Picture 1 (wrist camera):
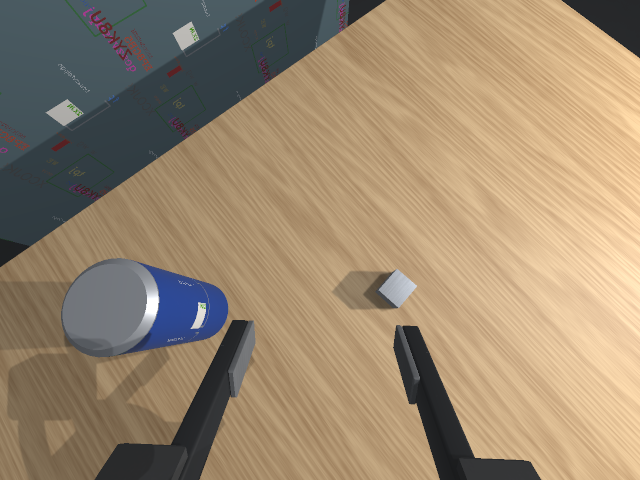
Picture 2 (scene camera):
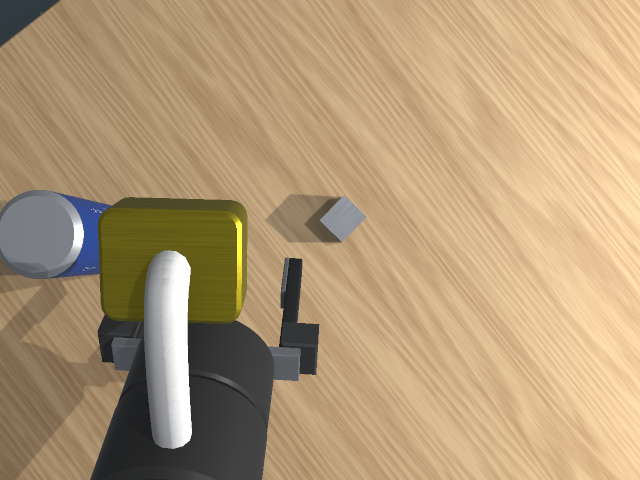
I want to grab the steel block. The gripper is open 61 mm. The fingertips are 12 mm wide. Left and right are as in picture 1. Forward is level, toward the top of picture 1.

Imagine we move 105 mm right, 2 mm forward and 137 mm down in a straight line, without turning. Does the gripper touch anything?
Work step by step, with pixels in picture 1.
Path of the gripper's tip: (324, 333) to (445, 323)
Height above the table: 159 mm to 22 mm
Nothing is in the way.
Answer: No
